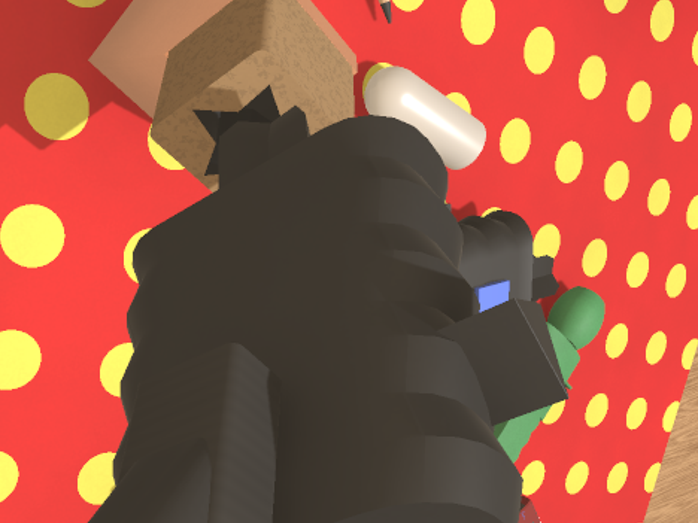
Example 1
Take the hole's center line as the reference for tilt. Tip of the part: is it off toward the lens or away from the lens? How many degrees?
Toward the lens, 2°

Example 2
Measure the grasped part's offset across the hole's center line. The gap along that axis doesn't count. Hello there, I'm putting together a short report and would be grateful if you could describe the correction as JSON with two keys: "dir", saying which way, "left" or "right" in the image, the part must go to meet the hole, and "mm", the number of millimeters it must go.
{"dir": "left", "mm": 4.6}

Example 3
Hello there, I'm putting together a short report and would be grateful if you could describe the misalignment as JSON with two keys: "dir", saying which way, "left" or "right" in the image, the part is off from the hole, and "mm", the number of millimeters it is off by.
{"dir": "right", "mm": 4.6}

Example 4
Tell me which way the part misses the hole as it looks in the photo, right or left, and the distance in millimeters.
Right, 4.6 millimeters

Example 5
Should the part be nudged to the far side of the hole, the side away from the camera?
Yes

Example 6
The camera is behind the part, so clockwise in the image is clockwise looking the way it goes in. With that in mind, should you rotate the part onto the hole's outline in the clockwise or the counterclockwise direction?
Rotate it in the counterclockwise direction.

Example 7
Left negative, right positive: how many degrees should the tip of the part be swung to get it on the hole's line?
5°

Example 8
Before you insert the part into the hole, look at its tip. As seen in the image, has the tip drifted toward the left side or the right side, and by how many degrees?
The left side, 5 degrees
